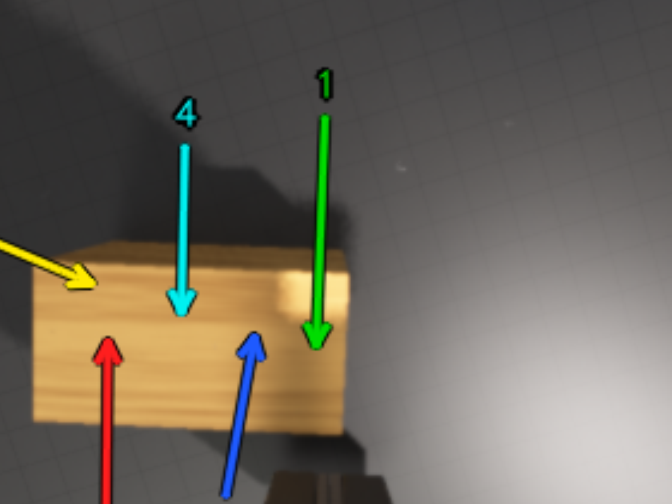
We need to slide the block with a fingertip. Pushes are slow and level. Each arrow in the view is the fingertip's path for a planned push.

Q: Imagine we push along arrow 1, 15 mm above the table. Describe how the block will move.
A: It slides, and turns clockwise by about 35° (seen from above).
